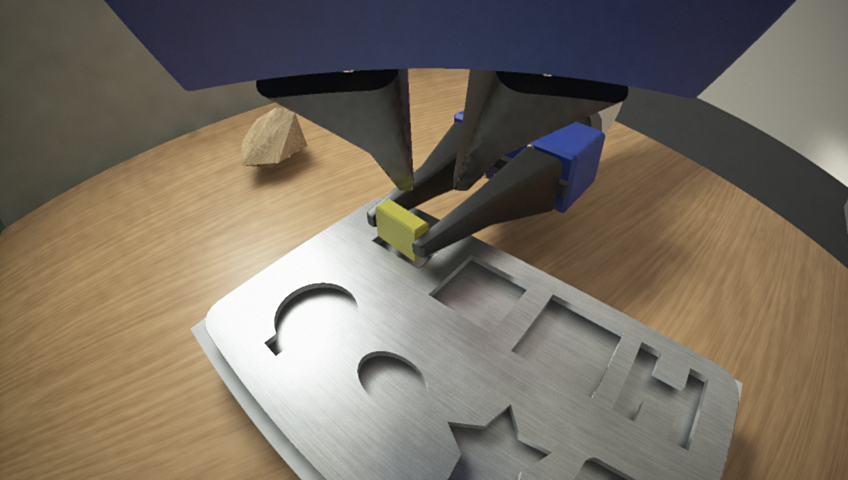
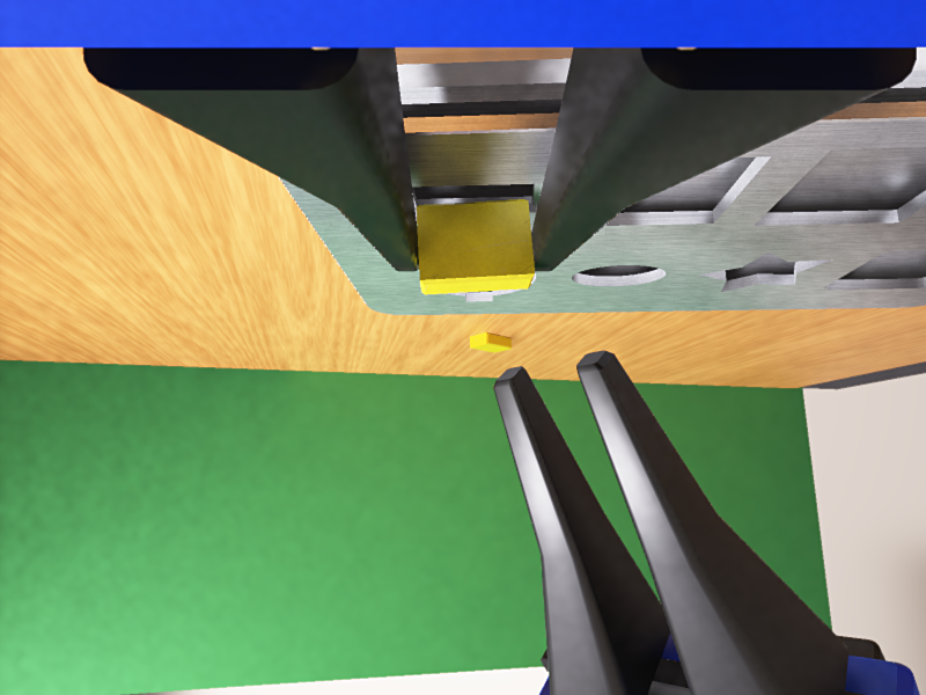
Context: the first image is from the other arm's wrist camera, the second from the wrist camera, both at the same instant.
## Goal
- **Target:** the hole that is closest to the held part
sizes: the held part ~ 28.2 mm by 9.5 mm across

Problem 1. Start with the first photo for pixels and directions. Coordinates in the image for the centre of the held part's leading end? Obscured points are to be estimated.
[401, 244]
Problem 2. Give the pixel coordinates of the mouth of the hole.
[404, 246]
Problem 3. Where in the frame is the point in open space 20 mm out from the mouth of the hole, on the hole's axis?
[401, 216]
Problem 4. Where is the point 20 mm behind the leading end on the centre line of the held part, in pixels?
[401, 215]
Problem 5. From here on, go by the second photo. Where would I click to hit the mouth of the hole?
[473, 200]
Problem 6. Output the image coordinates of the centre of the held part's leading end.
[471, 208]
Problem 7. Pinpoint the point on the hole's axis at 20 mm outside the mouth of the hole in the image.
[473, 274]
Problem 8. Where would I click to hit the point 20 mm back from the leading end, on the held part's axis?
[476, 282]
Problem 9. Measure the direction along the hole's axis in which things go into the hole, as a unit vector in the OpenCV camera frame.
[0.00, -0.98, 0.21]
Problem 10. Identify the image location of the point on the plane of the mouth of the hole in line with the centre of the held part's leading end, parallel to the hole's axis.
[471, 202]
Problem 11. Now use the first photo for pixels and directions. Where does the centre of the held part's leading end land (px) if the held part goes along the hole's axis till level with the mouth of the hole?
[402, 247]
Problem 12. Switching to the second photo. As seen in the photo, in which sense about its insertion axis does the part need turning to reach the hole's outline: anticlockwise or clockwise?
anticlockwise
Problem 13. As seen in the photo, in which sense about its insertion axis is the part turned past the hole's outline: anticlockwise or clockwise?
clockwise
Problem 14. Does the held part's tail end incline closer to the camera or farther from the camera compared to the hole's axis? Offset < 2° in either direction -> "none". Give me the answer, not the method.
none
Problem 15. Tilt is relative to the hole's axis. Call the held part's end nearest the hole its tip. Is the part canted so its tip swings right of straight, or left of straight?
Left
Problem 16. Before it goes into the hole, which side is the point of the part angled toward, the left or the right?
It's angled toward the left.
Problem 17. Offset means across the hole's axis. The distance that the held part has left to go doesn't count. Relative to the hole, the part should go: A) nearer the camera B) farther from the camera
A
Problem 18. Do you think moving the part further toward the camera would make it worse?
No
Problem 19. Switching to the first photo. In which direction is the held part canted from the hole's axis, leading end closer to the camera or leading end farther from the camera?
farther
